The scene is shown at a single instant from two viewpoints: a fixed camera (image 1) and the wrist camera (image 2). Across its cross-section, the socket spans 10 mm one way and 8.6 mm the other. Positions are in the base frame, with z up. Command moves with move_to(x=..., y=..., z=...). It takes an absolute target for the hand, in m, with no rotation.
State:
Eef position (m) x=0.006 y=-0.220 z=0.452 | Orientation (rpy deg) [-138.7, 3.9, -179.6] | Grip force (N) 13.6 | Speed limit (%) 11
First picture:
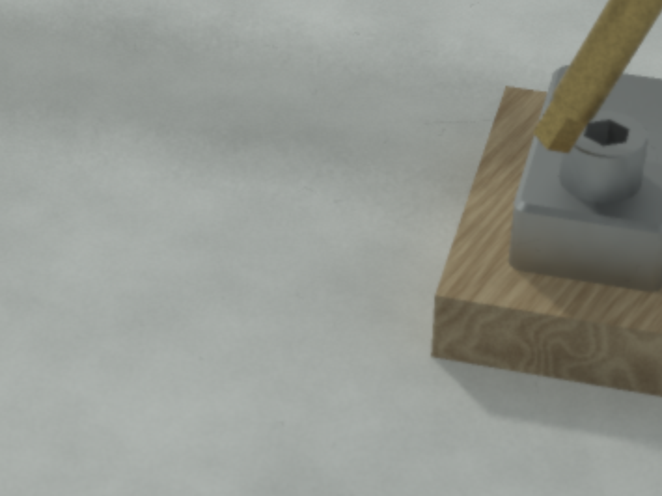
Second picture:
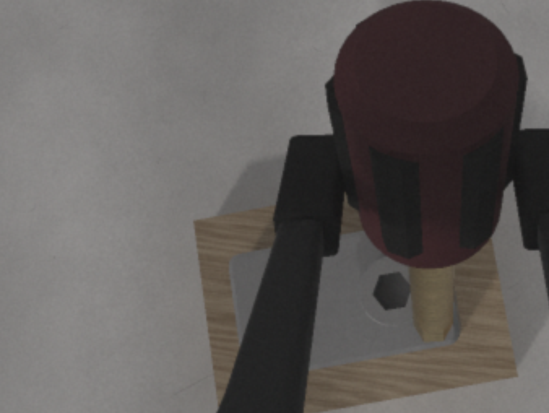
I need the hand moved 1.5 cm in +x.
move_to(x=0.021, y=-0.220, z=0.452)
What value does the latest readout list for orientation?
[-138.7, 3.9, -179.6]
